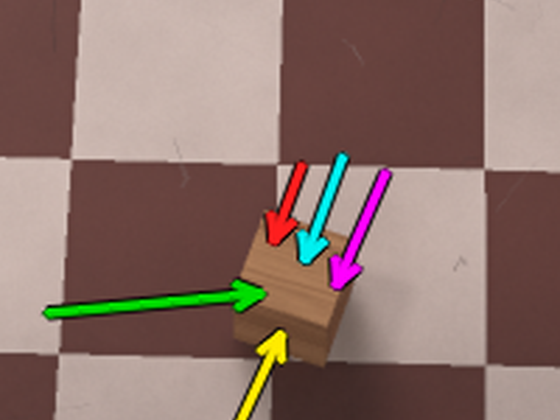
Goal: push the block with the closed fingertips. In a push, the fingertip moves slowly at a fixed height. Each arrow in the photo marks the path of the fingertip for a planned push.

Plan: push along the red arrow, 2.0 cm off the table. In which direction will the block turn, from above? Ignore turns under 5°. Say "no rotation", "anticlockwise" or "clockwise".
anticlockwise
